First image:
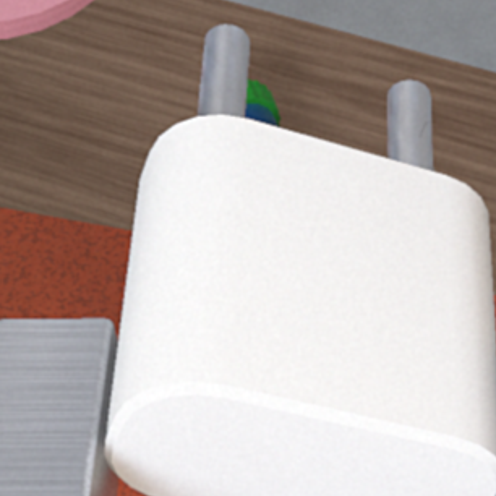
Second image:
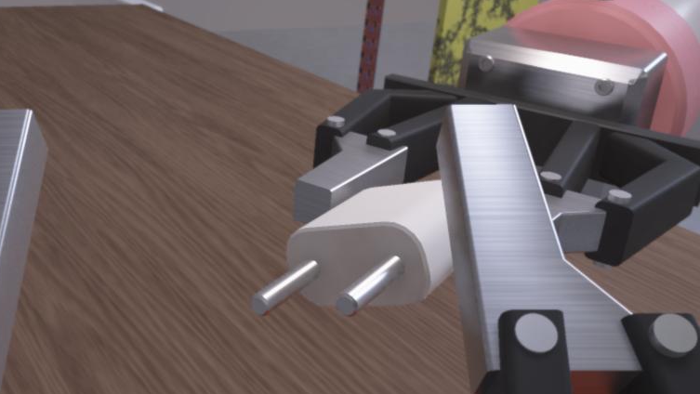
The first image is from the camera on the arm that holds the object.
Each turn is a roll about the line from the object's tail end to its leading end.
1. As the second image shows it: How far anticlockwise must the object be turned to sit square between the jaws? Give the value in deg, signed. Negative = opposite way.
-22

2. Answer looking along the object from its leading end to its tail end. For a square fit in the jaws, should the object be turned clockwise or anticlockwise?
Clockwise
